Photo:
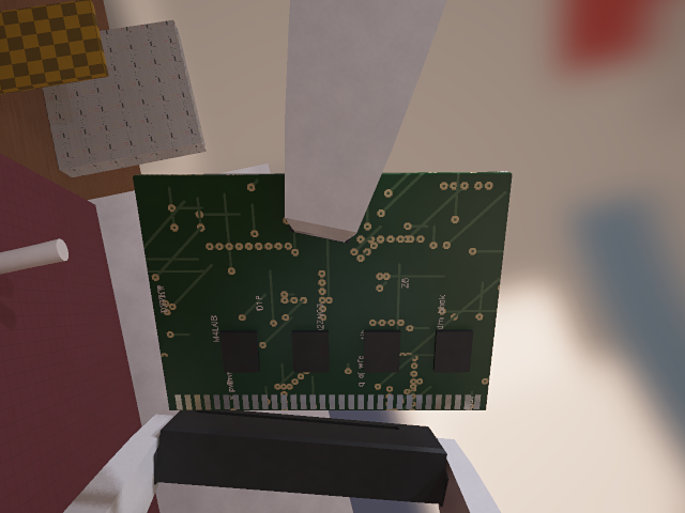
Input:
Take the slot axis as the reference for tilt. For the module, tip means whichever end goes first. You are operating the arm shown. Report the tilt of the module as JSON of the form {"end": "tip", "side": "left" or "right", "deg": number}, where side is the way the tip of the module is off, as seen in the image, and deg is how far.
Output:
{"end": "tip", "side": "right", "deg": 7}
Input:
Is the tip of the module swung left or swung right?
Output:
It's swung right.
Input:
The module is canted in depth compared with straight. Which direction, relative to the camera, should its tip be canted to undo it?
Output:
Toward the camera
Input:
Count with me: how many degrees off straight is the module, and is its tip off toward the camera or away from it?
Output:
20 degrees, away from the camera.
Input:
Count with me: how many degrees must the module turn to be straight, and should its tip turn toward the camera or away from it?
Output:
20 degrees, toward the camera.
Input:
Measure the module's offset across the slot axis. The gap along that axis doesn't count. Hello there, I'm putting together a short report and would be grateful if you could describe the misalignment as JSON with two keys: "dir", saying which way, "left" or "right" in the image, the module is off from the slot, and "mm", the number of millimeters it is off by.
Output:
{"dir": "right", "mm": 7}
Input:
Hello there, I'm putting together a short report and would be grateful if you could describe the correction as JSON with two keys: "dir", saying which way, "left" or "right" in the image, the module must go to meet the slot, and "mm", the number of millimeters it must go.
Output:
{"dir": "left", "mm": 7}
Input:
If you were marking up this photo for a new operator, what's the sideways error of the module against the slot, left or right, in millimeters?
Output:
Right, 7 mm
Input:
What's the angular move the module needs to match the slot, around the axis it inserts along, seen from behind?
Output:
2 degrees counterclockwise
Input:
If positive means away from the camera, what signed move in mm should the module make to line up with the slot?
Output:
+55 mm
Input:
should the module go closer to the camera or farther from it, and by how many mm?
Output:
farther from the camera, 55 mm
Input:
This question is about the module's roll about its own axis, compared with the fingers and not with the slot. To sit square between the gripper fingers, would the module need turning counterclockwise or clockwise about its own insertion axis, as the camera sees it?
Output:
Counterclockwise
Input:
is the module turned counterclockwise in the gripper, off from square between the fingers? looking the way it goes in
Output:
no
